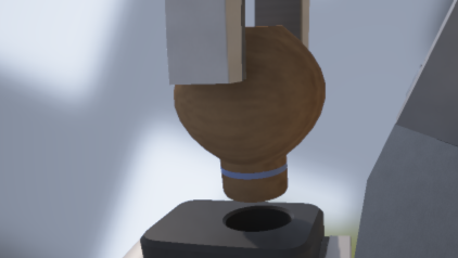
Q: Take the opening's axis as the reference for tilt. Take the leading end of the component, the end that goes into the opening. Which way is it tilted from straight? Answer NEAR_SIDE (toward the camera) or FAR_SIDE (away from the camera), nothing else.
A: FAR_SIDE
